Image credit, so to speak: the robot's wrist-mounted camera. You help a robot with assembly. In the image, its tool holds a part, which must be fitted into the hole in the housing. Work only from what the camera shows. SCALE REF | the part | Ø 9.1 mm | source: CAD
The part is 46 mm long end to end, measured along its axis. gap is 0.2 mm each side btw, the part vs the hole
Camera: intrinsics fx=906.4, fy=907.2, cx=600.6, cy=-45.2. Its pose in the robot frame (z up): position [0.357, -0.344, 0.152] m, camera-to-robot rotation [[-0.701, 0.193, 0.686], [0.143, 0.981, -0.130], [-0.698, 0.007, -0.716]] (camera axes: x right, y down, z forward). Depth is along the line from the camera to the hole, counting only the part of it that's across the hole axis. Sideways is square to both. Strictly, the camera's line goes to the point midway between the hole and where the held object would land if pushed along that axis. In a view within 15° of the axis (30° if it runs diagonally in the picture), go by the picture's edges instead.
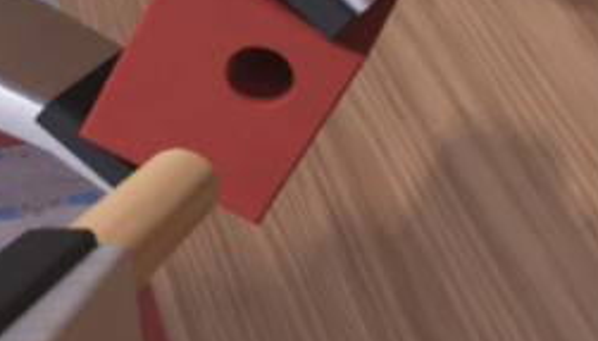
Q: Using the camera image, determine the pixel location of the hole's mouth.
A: [260, 76]

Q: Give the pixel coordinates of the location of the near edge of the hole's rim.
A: [277, 53]

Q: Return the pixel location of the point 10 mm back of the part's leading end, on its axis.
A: [137, 227]

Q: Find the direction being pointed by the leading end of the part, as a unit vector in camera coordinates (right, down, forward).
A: [-0.01, -0.17, 0.98]

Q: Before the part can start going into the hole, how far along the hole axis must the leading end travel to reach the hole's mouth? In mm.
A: 25.3 mm

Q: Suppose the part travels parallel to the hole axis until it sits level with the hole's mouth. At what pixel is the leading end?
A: [259, 76]

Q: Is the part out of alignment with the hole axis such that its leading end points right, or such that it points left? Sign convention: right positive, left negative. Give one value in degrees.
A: 6.5

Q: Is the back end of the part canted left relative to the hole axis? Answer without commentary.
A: Yes

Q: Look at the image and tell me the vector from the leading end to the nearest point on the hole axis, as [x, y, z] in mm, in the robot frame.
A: [-0.1, 0.0, -0.1]

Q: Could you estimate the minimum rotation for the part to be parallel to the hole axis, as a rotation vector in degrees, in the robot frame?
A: [-8, 3, -9]

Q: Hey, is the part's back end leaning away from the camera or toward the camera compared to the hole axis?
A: Toward
